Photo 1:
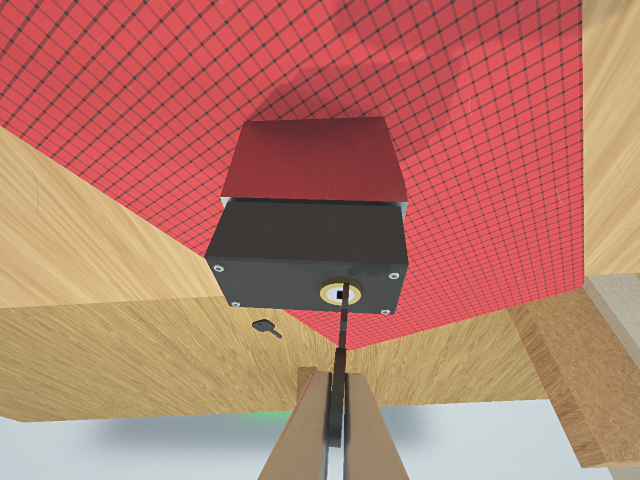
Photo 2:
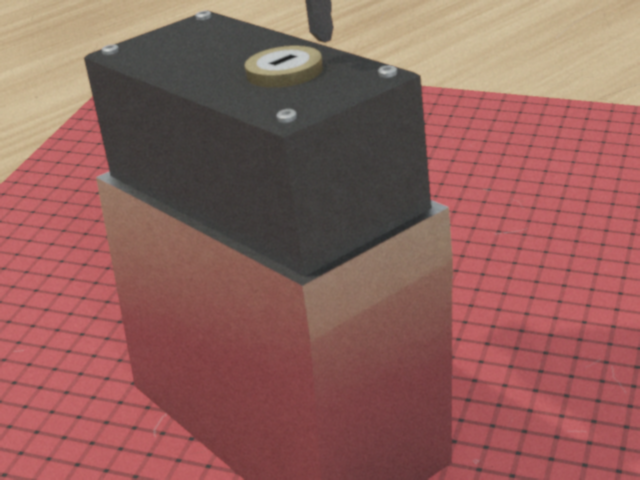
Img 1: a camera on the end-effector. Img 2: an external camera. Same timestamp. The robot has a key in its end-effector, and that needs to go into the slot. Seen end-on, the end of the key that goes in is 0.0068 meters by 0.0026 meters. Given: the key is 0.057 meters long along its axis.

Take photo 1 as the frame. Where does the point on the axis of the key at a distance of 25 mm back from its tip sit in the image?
[342, 340]
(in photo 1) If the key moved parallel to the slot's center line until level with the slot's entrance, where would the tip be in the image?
[346, 280]
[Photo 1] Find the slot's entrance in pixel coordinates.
[340, 294]
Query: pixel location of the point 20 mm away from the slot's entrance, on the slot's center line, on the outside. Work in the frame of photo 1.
[338, 336]
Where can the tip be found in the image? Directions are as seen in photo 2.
[324, 41]
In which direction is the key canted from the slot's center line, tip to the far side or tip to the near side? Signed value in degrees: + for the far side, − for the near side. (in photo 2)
-2.1
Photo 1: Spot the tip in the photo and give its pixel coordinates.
[346, 284]
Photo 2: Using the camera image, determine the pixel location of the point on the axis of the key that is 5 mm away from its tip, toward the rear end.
[322, 21]
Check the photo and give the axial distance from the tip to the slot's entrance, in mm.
2
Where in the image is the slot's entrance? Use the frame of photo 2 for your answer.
[283, 60]
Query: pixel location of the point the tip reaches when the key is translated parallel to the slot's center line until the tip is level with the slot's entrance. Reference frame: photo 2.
[325, 47]
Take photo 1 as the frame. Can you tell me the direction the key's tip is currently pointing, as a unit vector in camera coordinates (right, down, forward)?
[0.11, -0.73, 0.67]
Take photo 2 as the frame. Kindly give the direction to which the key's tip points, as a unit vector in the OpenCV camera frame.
[0.13, 0.88, 0.45]
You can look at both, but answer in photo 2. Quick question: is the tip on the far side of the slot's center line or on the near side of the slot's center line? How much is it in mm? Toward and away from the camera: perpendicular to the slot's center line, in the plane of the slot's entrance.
5 mm to the far side
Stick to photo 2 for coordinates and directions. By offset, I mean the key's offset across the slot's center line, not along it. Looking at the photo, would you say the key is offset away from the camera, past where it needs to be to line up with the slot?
Yes
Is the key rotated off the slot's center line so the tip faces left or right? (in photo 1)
Right
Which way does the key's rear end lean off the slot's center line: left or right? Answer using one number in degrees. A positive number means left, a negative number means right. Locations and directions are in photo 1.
2.0
